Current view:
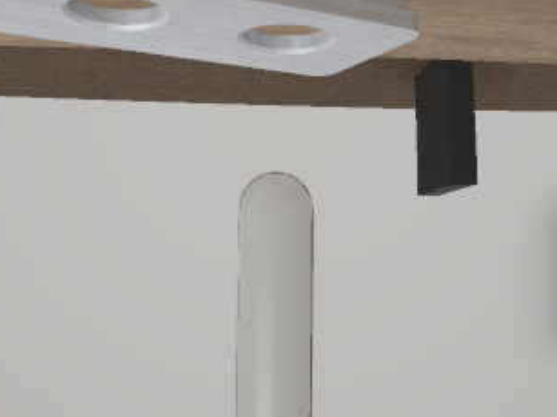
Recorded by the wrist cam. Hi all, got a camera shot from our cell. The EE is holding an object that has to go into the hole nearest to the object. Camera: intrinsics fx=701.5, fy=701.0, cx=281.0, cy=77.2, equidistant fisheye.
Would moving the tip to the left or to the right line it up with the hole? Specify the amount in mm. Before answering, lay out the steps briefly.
Tip at [276, 172], hole at [286, 40]
Gap along the axis ≈ 26.7 mm
Pushed straight in, it lands at [277, 48]
Its miss has a component of 8.3 px to the left
Scale that way ≈ 4.73 px/mm
Offset = 8.3 / 4.73 = 1.8 mm
So: right, 1.8 mm
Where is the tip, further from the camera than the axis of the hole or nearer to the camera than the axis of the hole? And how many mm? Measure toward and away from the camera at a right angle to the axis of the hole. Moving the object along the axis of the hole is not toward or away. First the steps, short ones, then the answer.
Tip at [276, 172], hole at [286, 40]
Gap along the axis ≈ 26.7 mm
Pushed straight in, it lands at [277, 48]
Its miss has a component of 8.4 px further from the camera
Scale that way ≈ 1.39 px/mm
Offset = 8.4 / 1.39 = 6.0 mm
So: further, 6.0 mm
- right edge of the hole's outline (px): [331, 40]
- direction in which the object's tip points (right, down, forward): [0.01, -0.97, 0.25]
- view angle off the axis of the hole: 73 degrees
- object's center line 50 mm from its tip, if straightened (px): [273, 411]
